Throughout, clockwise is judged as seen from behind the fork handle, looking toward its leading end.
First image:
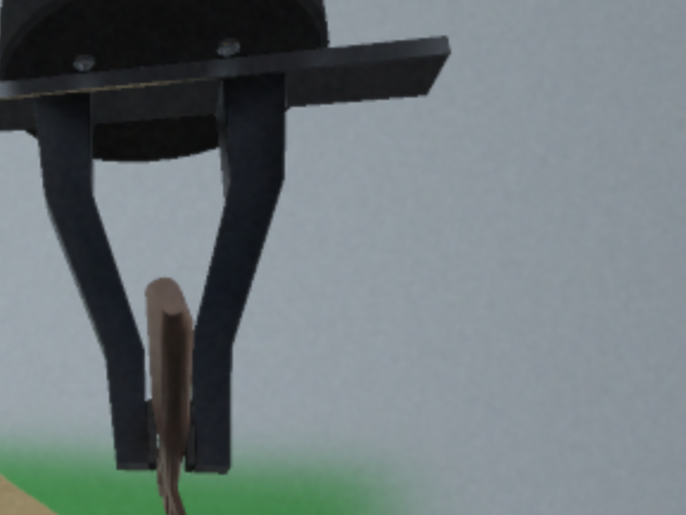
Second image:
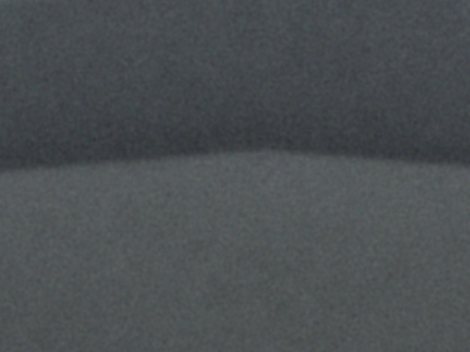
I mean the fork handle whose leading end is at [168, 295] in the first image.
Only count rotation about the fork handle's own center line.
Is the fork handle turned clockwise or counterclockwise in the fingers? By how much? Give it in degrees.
Clockwise, 15 degrees

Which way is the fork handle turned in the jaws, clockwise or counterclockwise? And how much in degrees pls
Clockwise, 15 degrees
